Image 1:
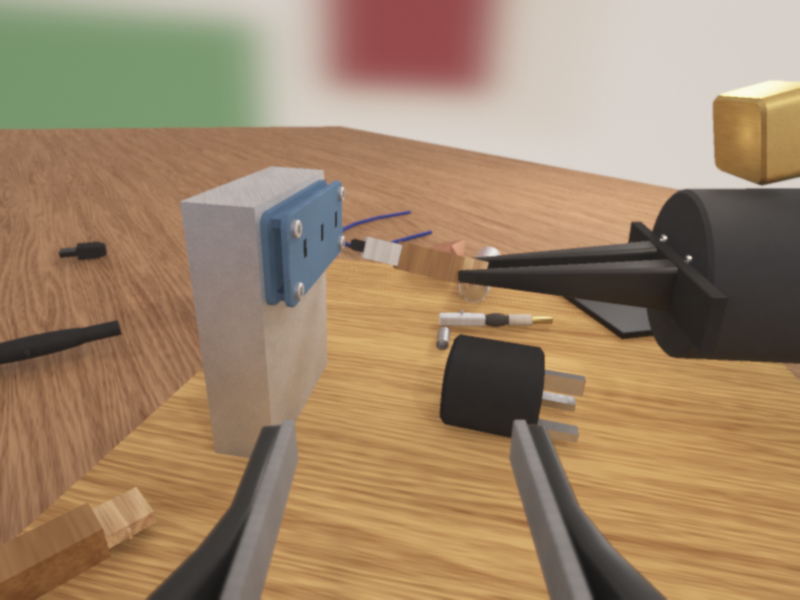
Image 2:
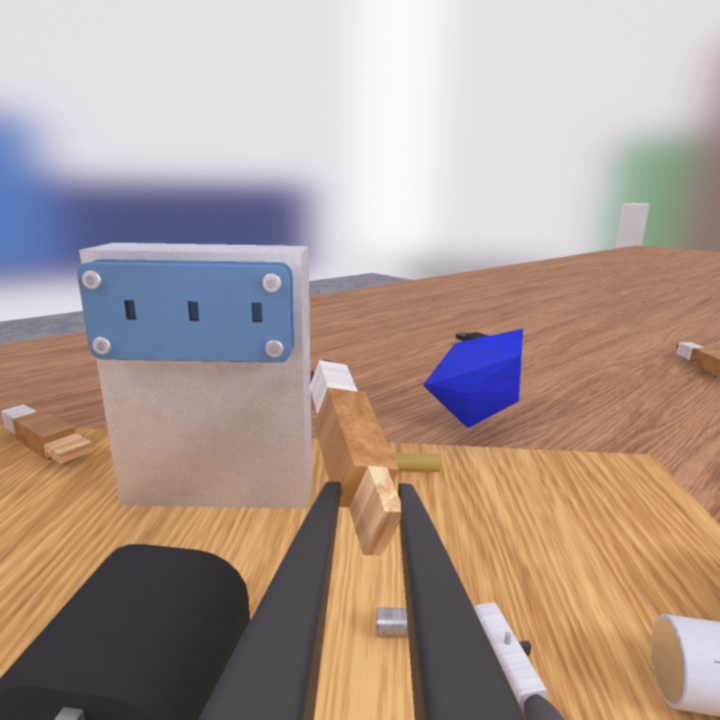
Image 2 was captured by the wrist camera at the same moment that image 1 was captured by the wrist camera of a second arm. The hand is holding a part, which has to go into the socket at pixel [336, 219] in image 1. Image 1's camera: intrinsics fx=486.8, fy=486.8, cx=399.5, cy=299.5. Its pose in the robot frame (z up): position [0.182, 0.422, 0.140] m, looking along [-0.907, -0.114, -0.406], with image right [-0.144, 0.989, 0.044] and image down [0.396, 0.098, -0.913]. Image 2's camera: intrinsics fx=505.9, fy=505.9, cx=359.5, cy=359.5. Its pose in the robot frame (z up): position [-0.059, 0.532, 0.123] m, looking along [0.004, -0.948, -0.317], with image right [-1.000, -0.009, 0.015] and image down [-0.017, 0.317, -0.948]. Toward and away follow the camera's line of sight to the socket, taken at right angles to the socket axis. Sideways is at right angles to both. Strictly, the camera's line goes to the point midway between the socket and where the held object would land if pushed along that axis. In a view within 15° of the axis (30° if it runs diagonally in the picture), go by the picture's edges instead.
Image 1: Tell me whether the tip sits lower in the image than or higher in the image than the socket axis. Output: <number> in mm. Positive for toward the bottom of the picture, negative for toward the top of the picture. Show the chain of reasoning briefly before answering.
Tip at (350, 243), socket at (336, 219)
Gap along the axis ≈ 1.1 mm
Pushed straight in, it lands at (348, 243)
Its miss has a component of 22.7 px toward the bottom of the picture
Scale that way ≈ 2.14 px/mm
Offset = 22.7 / 2.14 = 10.6 mm
Final answer: 10.6
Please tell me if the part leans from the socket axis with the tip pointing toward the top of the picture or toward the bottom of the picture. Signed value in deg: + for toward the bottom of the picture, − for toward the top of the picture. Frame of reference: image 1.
-9
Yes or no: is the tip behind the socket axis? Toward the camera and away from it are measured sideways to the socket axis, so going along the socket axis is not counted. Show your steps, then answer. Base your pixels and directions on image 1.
Image 1: tip at (350, 243), socket at (336, 219)
Image 2: tip at (324, 364), socket at (256, 312)
Let g be the gap along the axis, d the offset away from image 1's camera, and s the offset downward in image 1
s ≈ 10.6 mm
In image 1 it looks 7.8 mm out along the axis: 0.97 g + 0.25 d - 0.01 s = 7.8
In image 2 it looks 28.7 mm across the axis (right is positive): 0.9 d + 0.43 s = 28.7
Solving: g = 1.2 mm, d = 26.8 mm
Final answer: Yes
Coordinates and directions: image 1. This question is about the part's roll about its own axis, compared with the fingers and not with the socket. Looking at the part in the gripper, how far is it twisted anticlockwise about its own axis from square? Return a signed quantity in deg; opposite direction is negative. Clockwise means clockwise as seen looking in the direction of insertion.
-20
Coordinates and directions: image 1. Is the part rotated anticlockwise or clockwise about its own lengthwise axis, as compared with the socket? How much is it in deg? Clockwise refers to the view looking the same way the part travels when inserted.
17° clockwise
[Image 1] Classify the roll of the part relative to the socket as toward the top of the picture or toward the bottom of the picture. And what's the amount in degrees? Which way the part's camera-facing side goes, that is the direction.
17° up
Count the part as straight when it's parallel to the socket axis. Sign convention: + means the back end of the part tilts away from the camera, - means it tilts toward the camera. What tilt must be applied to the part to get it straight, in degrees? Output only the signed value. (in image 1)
-19
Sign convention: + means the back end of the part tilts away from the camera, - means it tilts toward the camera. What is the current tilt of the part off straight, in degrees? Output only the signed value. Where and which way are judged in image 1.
+19
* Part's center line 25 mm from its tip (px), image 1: (398, 255)
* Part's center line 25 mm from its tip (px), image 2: (339, 408)
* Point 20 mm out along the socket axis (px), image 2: (243, 327)
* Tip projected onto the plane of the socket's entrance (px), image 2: (324, 363)
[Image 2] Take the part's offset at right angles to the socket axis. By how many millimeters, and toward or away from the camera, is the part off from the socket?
5.8 mm away from the camera.
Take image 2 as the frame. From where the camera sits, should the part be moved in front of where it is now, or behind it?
in front
